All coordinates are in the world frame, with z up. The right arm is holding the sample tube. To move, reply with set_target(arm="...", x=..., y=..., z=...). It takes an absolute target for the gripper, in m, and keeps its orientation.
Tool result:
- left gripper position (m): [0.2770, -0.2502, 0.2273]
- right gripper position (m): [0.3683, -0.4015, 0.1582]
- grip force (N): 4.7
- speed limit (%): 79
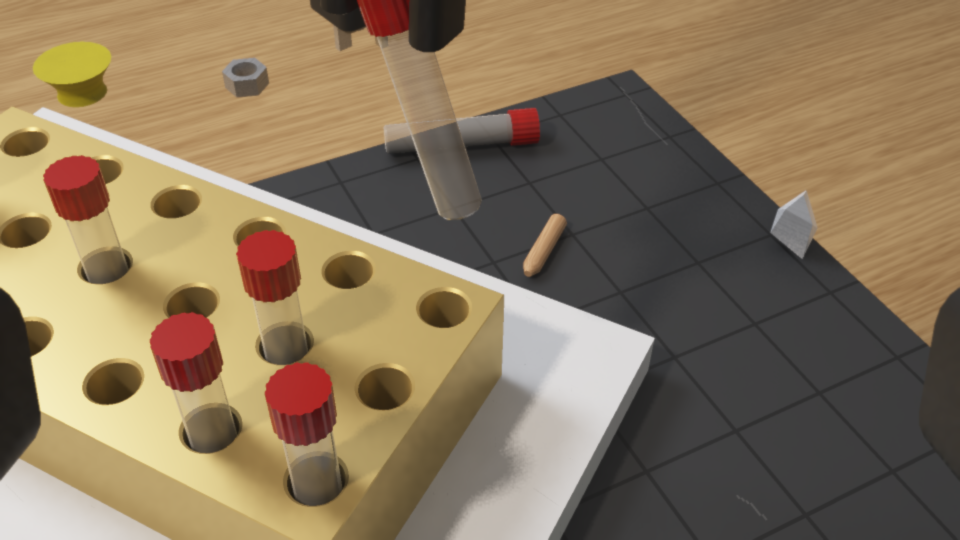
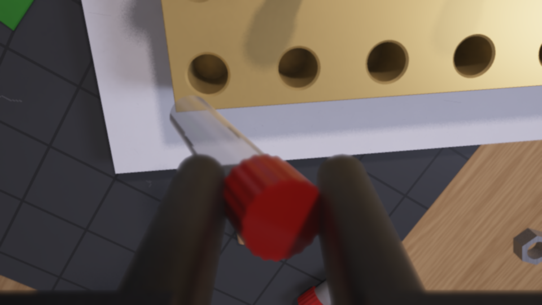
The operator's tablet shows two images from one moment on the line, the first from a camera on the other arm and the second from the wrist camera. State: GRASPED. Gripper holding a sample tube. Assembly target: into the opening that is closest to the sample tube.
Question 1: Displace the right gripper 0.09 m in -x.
set_target(arm="right", x=0.2783, y=-0.4015, z=0.1582)

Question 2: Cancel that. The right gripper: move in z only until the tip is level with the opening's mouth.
set_target(arm="right", x=0.3683, y=-0.4015, z=0.1177)
